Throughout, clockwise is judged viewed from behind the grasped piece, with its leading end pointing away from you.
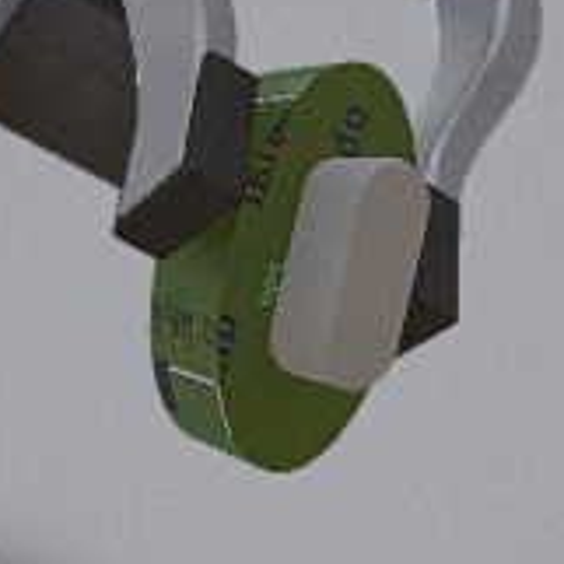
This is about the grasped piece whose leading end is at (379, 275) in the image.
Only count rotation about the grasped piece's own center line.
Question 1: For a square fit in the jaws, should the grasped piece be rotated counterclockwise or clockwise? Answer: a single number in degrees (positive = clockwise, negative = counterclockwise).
-13
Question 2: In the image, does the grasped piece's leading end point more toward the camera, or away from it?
Toward
